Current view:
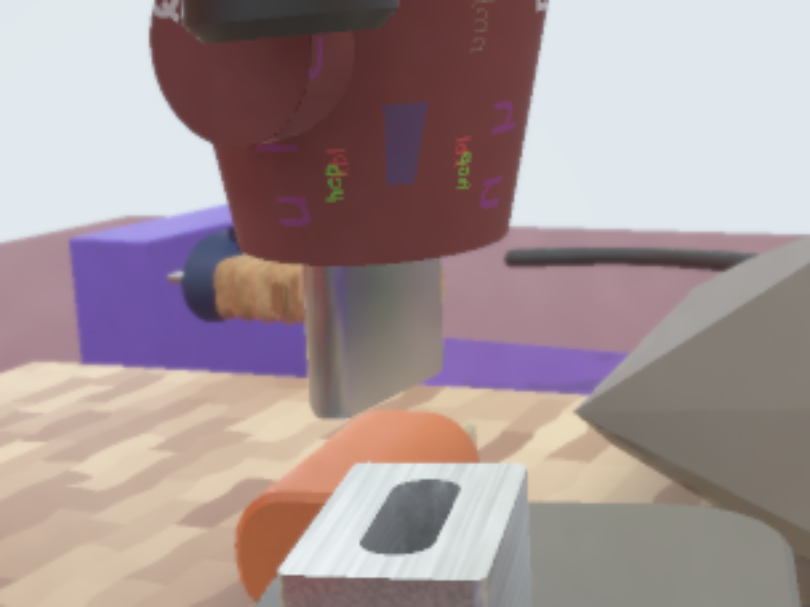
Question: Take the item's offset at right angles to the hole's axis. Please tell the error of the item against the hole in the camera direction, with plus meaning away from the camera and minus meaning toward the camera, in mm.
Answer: -1 mm
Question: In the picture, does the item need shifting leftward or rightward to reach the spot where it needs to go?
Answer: It needs shifting rightward.
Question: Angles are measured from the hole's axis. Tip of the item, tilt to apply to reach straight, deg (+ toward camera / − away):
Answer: 3°
